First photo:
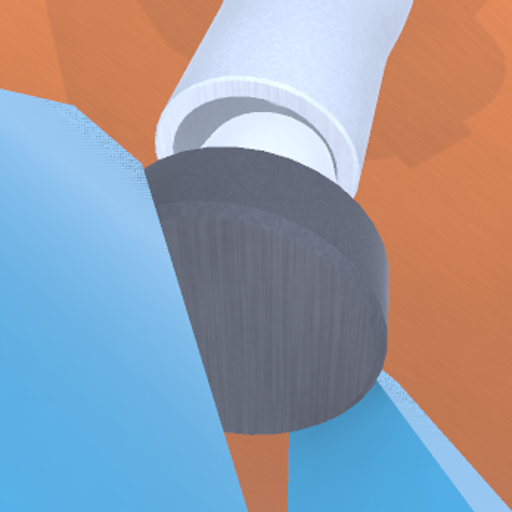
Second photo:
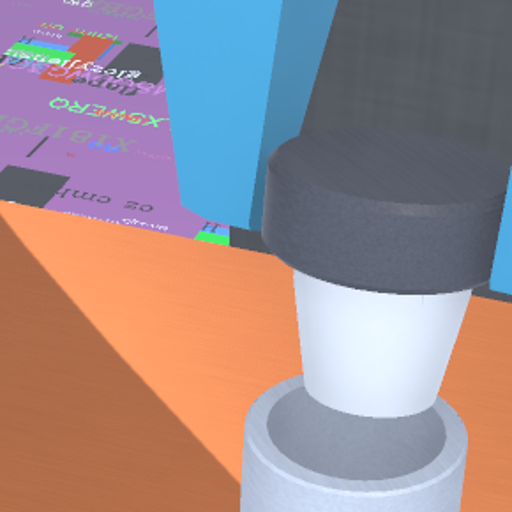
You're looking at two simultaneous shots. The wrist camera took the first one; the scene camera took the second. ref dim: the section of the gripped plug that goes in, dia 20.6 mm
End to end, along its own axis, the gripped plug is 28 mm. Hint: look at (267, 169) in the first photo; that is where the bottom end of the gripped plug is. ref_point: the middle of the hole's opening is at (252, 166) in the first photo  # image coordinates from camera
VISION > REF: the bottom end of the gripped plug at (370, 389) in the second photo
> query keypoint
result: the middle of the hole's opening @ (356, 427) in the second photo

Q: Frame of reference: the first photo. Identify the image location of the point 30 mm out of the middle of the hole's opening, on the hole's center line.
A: (178, 359)

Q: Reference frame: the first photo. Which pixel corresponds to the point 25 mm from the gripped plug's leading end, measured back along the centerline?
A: (227, 315)

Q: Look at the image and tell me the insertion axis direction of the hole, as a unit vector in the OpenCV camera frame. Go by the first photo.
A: [0.31, -0.66, 0.69]

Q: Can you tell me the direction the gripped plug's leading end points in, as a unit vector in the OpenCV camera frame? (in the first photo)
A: [0.24, -0.57, 0.79]

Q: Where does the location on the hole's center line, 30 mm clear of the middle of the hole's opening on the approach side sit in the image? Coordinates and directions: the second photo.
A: (377, 201)

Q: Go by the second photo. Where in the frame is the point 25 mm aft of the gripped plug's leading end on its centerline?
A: (393, 188)

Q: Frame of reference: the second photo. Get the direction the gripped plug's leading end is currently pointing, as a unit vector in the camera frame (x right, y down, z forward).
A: [-0.10, 0.91, 0.39]

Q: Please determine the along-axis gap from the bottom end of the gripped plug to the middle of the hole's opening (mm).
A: 3.3 mm

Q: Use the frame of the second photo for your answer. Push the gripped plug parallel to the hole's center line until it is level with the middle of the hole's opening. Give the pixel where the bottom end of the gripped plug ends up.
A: (368, 412)

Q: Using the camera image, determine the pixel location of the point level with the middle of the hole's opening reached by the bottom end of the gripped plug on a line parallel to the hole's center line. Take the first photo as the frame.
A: (273, 152)

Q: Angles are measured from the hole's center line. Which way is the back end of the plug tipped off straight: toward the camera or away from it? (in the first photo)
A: The back end is tipped toward the camera.

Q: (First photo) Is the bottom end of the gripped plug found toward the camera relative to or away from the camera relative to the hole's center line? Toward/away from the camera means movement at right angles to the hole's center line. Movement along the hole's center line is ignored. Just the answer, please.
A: Toward

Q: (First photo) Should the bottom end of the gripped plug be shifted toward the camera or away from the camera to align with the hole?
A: Away

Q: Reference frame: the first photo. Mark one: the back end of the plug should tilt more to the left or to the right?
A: left
